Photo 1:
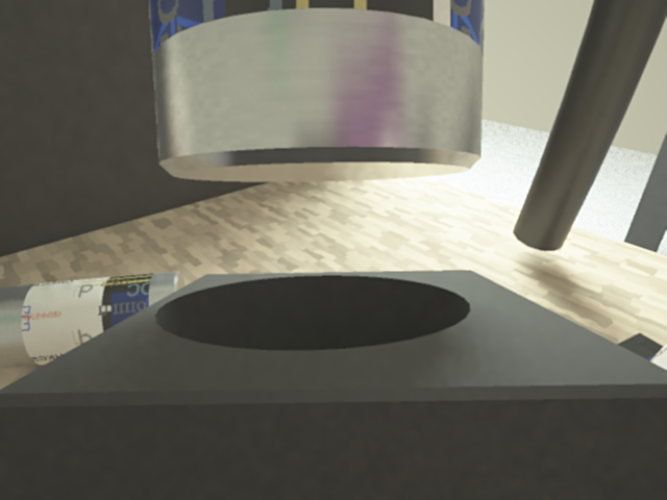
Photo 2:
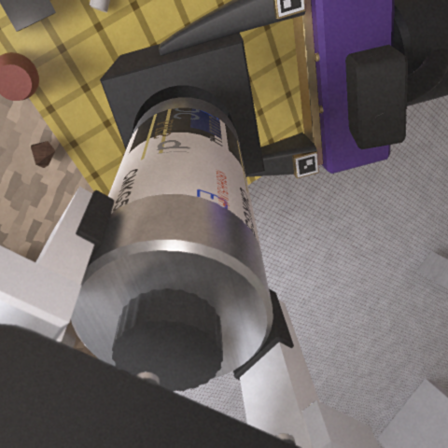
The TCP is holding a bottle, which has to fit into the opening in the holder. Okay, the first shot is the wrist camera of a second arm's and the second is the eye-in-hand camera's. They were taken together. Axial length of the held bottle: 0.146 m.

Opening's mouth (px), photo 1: (314, 300)
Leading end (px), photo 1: (321, 175)
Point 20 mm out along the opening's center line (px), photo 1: (312, 209)
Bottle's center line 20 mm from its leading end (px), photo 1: (319, 76)
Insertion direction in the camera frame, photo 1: [0.02, 0.99, 0.11]
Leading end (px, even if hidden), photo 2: (185, 150)
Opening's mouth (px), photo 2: (183, 137)
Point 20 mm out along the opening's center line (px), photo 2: (182, 149)
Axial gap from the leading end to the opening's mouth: 27.3 mm
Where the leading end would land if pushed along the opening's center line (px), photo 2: (186, 133)
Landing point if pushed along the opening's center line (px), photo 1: (324, 302)

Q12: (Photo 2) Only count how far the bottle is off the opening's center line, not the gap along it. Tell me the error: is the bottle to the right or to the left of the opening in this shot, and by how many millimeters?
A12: To the right, 1.7 millimeters

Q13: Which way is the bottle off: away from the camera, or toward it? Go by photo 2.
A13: toward

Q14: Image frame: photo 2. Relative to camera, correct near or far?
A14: Far
